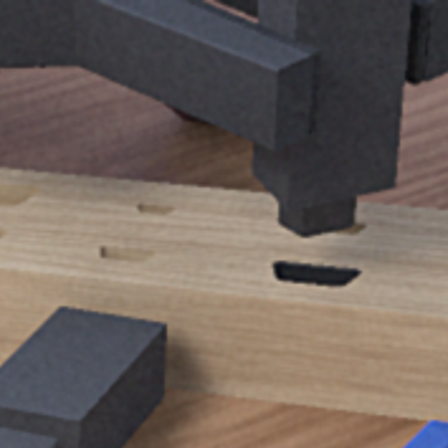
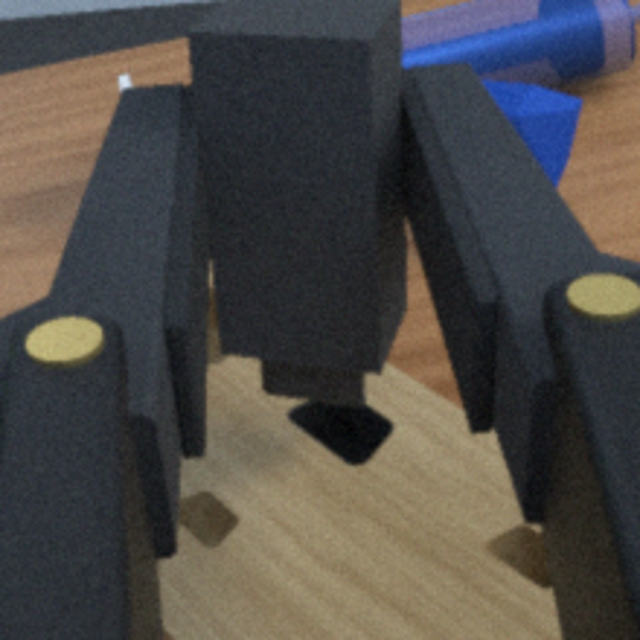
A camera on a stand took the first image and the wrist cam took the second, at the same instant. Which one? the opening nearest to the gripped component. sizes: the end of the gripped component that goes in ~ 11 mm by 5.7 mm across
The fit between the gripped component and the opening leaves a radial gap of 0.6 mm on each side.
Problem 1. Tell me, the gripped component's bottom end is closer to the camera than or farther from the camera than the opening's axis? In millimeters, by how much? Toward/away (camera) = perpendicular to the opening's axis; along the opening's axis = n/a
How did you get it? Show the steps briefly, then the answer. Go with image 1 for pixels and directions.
Image 1: tip at (320, 224), opening at (313, 274)
Image 2: tip at (319, 385), opening at (343, 423)
Let g be the gap along the axis, d the offset away from image 1's camera, and s the offset to the right in image 1
s ≈ 0.3 mm
In image 1 it looks 7.1 mm out along the axis: 0.92 g + 0.39 d = 7.1
In image 2 it looks -1.6 mm across the axis (right is positive): -0.76 d - 0.65 s = -1.6
Solving: g = 6.9 mm, d = 1.8 mm
Answer: Farther, 1.8 mm
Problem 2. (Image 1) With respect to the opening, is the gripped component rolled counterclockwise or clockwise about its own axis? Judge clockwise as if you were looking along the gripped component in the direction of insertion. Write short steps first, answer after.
Across its tip, its midline runs from (286, 231) to (354, 216)
Matched to the opening, that would run from (284, 220) to (357, 227)
So it's rolled about 35° counterclockwise
Answer: Counterclockwise
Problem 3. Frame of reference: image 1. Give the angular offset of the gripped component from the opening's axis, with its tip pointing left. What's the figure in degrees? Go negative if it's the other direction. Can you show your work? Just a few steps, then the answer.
Tip at (320, 224)
30 mm back along its center line: (332, 26)
If it were straight, that would be at (337, 15)
The difference has a component of 4.7 px left
At about 7.61 px/mm, that's 4.7 / 7.61 = 0.6 mm
Its tail end leans asin(0.6 / 30) = 1° that way, so its tip points right
Answer: -1
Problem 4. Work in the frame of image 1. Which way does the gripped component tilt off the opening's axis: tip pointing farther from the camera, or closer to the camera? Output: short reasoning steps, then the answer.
If it were straight, the gripped component would be seen about 68° from end-on
It's seen about 60° from end-on
Its tail end leans 68 - 60 = 8° closer to the camera, so its tip points farther from the camera
Answer: Farther
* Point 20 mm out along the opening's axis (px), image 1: (325, 140)
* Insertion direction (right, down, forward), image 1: [0.04, 0.85, 0.52]
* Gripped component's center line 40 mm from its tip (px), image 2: (297, 18)
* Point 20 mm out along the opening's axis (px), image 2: (313, 278)
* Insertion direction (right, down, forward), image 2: [0.16, 0.87, 0.47]
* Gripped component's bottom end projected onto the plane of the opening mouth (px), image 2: (330, 432)
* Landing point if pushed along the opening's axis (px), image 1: (316, 269)
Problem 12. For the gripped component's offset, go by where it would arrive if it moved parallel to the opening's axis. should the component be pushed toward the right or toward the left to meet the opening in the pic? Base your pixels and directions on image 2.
toward the right
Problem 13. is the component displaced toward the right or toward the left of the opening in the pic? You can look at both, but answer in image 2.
toward the left
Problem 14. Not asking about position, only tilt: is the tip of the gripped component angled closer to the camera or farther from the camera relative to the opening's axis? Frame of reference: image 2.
Closer
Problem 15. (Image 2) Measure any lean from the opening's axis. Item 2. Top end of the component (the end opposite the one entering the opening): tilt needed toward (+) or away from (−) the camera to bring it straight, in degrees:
4°
